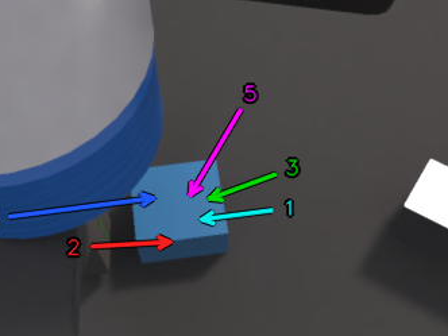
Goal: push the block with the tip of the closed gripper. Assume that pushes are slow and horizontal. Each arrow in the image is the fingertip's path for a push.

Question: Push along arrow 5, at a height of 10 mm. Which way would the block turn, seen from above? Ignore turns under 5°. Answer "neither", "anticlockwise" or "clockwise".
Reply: clockwise
